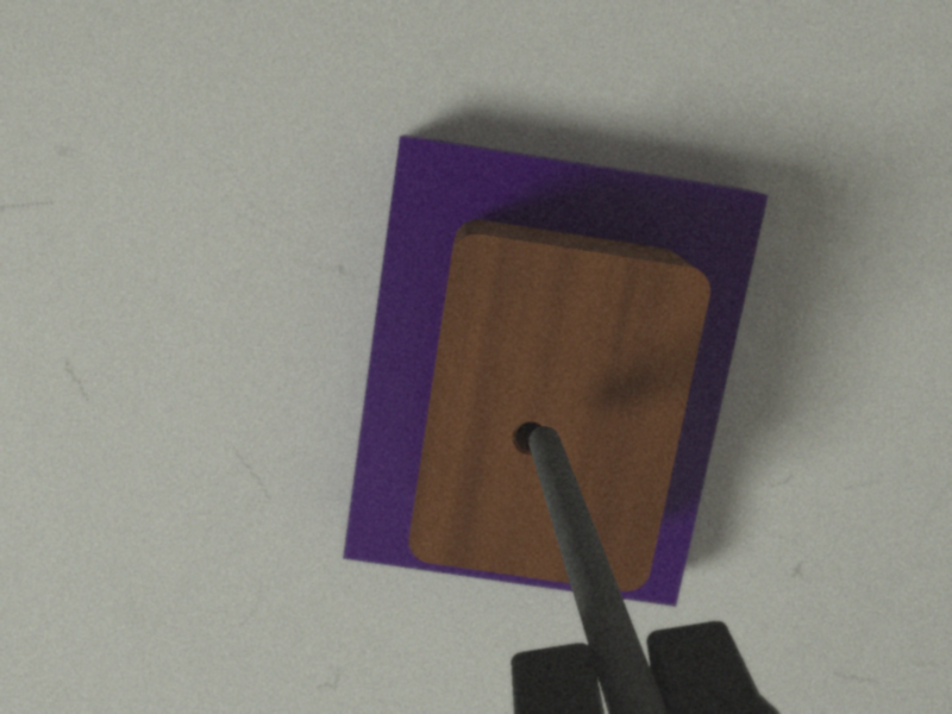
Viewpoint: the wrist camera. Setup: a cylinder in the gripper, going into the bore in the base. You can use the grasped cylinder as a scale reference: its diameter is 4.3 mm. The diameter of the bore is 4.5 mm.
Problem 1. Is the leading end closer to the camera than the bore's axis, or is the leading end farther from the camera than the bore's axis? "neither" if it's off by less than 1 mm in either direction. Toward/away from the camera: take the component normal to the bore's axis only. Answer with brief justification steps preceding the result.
Leading end at [544, 441], bore at [531, 437]
Gap along the axis ≈ 8.6 mm
Pushed straight in, it lands at [540, 421]
Its miss has a component of 13.7 px closer to the camera
Scale that way ≈ 6.56 px/mm
Offset = 13.7 / 6.56 = 2.1 mm
Answer: closer
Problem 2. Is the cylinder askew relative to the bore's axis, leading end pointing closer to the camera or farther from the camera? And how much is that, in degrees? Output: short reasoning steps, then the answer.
Leading end at [544, 441]
50 mm back along its center line: [608, 628]
If it were straight, that would be at [581, 625]
The difference has a component of 8.5 px farther from the camera
At about 10.32 px/mm, that's 8.5 / 10.32 = 0.8 mm
Its rear end leans asin(0.8 / 50) = 1° that way, so its leading end points closer to the camera
Answer: closer, 1 degree
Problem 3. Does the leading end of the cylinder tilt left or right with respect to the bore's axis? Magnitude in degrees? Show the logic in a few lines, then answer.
Leading end at [544, 441]
50 mm back along its center line: [608, 628]
If it were straight, that would be at [581, 625]
The difference has a component of 26.5 px right
At about 11.44 px/mm, that's 26.5 / 11.44 = 2.3 mm
Its rear end leans asin(2.3 / 50) = 3° that way, so its leading end points left
Answer: left, 3 degrees
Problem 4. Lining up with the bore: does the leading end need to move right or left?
left
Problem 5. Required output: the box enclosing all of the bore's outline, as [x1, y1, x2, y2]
[515, 422, 546, 452]
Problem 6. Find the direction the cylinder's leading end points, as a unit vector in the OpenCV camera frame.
[-0.05, -0.24, 0.97]
